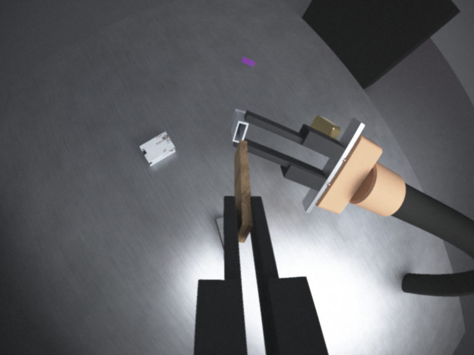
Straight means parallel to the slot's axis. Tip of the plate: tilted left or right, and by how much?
Right by 4°

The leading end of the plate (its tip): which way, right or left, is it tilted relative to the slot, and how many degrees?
Right, 4°

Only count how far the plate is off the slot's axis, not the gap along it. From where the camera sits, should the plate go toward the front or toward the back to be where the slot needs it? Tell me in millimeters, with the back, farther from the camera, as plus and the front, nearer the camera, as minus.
-4.3 mm

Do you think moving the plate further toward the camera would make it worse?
No

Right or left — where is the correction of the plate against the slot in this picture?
Right

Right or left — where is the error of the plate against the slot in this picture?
Left

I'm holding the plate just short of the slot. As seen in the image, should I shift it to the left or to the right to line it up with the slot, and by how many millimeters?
To the right, 2.3 mm

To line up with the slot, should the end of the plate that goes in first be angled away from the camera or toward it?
away

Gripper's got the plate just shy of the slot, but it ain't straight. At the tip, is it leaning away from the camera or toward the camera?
Toward

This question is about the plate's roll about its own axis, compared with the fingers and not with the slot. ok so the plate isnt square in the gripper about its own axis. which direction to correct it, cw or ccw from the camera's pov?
ccw
